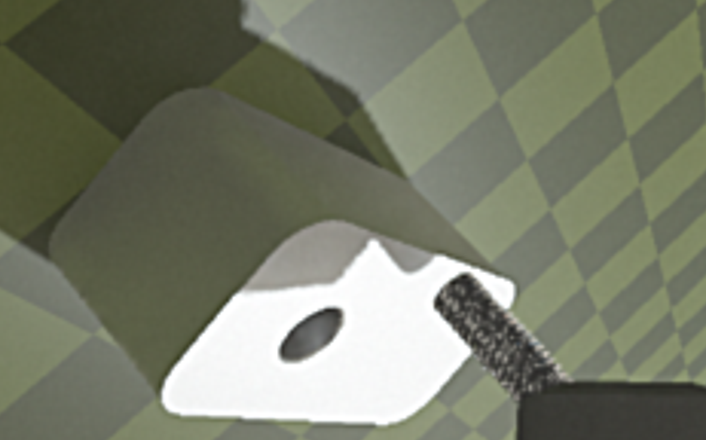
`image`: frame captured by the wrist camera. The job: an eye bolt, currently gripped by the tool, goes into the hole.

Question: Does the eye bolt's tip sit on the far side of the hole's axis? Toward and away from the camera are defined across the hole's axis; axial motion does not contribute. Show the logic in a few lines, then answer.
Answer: Tip at (451, 289), hole at (312, 335)
Gap along the axis ≈ 2.8 mm
Pushed straight in, it lands at (431, 268)
Its miss has a component of 27.3 px to the far side
Scale that way ≈ 5.65 px/mm
Offset = 27.3 / 5.65 = 4.8 mm
So: Yes

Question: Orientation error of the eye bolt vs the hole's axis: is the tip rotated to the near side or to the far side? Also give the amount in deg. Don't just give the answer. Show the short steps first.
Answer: Tip at (451, 289)
10 mm back along its center line: (525, 371)
If it were straight, that would be at (526, 366)
The difference has a component of 2.8 px to the far side
At about 4.1 px/mm, that's 2.8 / 4.1 = 0.7 mm
Its tail end leans asin(0.7 / 10) = 4° that way, so its tip points to the near side
So: 4° to the near side
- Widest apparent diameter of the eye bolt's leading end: 55 px
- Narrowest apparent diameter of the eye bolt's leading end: 21 px
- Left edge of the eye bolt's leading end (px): (430, 307)
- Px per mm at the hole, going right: 12.7
